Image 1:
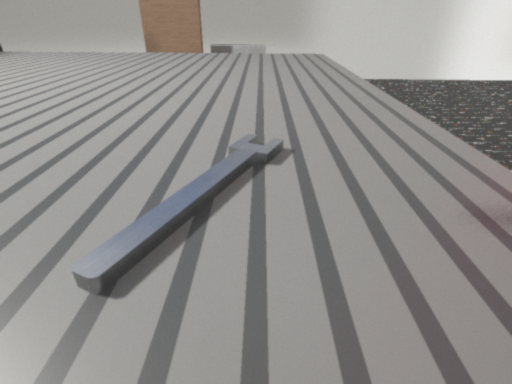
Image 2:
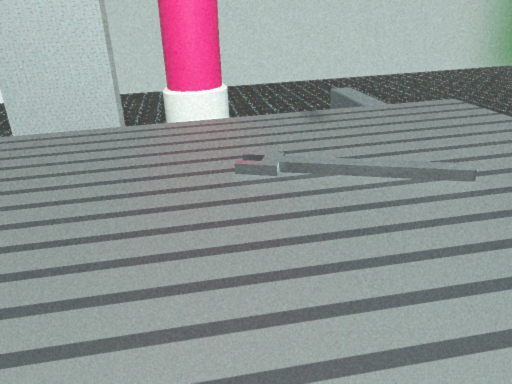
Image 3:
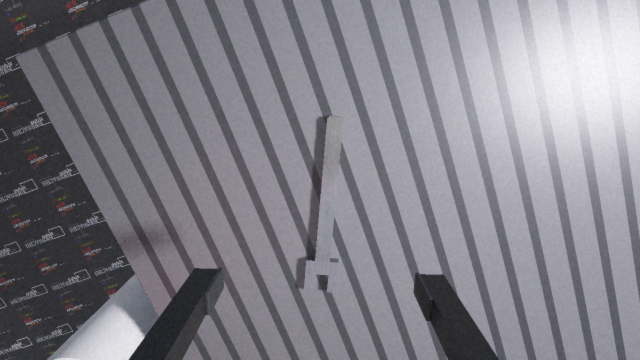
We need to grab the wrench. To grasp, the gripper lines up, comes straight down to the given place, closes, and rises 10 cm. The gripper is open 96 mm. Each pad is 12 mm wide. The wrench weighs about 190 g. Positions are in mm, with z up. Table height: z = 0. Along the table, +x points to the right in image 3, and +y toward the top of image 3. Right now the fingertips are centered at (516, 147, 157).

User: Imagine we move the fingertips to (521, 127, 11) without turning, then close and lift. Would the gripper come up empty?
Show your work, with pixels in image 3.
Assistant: Open fingertips: (275, 213) and (378, 216)
Their height above the table: 11 mm
Way in: clear.
Between the pads: nothing. They close 2 mm short of it.
Answer: Yes.

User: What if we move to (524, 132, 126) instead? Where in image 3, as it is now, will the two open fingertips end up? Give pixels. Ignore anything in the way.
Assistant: (253, 271) and (412, 275)

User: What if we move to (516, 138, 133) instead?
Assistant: (236, 268) and (402, 273)
